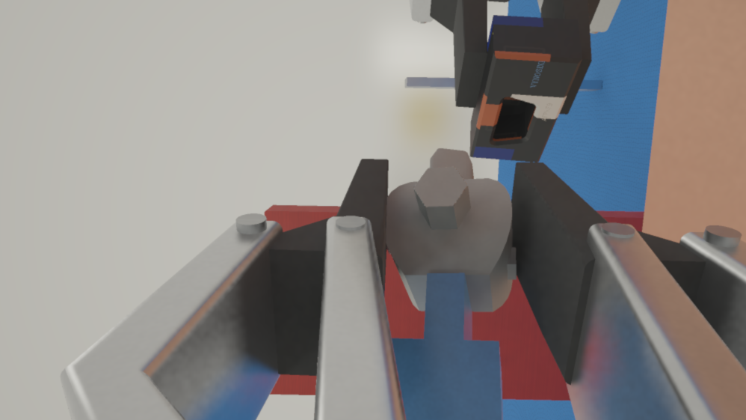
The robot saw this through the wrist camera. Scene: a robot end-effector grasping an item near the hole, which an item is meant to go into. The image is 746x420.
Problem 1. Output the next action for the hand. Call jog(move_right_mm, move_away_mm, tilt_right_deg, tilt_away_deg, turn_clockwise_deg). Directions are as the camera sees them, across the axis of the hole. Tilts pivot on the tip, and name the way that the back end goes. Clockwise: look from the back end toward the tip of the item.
jog(16.0, 18.4, -1, 0, 12)

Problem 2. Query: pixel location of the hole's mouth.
(514, 123)

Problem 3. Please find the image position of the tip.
(454, 165)

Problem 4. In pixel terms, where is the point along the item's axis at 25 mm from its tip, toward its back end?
(452, 255)

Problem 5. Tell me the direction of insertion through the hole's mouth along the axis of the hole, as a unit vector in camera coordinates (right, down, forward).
[0.11, -0.86, 0.50]

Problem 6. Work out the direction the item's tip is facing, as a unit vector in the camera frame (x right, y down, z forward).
[0.10, -0.86, 0.50]

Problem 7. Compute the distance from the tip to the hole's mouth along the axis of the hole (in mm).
29.1

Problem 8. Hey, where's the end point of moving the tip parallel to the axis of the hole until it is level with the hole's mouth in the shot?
(458, 81)

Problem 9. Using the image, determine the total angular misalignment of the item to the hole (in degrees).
1

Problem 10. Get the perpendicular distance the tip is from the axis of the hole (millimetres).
24.4
